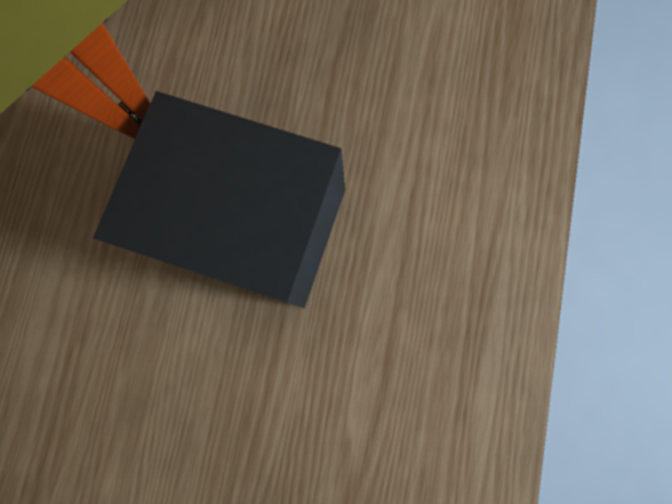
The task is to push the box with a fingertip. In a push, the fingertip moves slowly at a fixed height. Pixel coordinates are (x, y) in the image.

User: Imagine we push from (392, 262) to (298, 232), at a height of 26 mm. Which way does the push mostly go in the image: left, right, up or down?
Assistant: left

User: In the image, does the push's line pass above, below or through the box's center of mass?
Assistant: Through it

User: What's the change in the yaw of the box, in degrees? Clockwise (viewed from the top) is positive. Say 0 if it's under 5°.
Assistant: 0
